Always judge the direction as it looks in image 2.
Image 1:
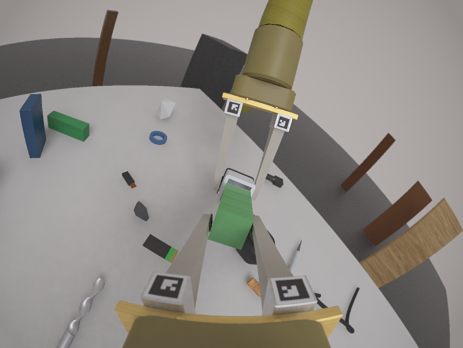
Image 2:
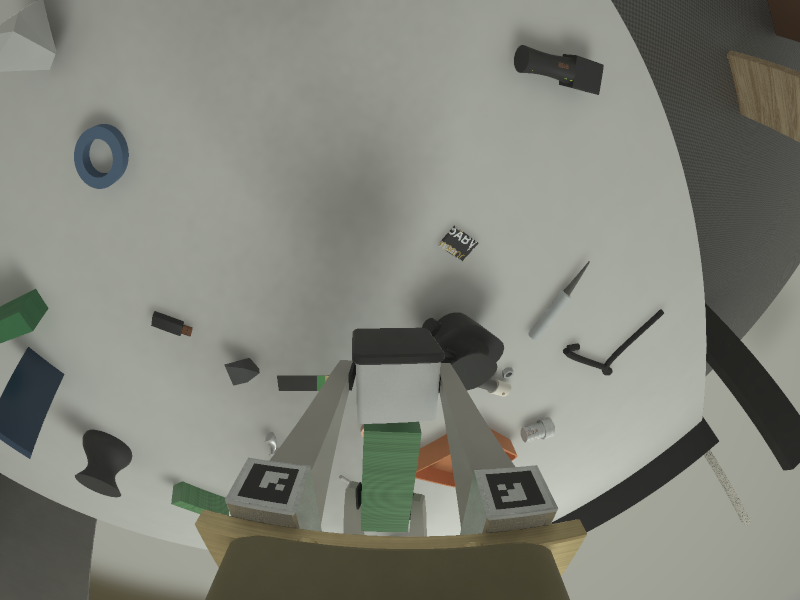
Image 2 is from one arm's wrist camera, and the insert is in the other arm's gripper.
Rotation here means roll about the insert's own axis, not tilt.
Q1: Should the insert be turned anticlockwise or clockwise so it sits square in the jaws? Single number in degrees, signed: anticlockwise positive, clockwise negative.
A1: -17
